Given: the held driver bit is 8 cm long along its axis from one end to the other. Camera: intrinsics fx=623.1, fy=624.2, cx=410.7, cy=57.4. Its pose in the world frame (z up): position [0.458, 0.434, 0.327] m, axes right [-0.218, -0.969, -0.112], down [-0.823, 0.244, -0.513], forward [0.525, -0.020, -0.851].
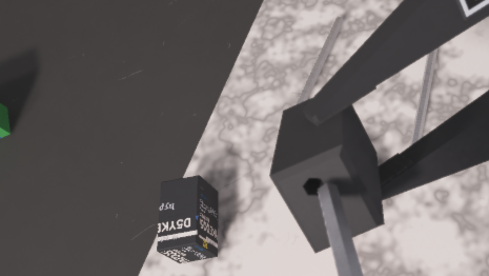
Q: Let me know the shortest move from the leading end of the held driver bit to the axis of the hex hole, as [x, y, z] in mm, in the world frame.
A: [0.7, 3.5, 1.0]

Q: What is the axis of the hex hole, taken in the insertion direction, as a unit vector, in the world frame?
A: [0.79, 0.00, -0.61]

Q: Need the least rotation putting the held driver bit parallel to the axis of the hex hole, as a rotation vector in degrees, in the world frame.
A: [-5, 3, -7]

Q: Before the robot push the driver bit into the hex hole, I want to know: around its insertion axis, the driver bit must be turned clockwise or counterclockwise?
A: Counterclockwise

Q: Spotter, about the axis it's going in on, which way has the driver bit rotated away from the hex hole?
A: Clockwise

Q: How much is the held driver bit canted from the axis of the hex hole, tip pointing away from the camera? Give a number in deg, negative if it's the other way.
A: 0

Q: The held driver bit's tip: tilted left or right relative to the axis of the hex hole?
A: left

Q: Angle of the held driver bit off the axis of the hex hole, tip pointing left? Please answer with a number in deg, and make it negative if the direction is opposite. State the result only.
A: 9

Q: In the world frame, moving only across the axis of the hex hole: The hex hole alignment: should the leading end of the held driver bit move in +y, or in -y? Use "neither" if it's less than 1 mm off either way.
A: +y

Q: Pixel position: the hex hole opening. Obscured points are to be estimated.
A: (314, 186)

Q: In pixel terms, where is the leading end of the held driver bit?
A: (327, 191)

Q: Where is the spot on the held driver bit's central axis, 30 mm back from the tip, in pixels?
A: (346, 262)

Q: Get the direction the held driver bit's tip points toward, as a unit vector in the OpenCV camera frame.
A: [-0.26, -0.35, 0.90]

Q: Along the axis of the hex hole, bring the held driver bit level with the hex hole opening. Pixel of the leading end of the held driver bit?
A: (327, 187)

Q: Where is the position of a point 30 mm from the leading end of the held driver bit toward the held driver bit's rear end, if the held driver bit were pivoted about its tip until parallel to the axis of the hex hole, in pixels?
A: (325, 262)
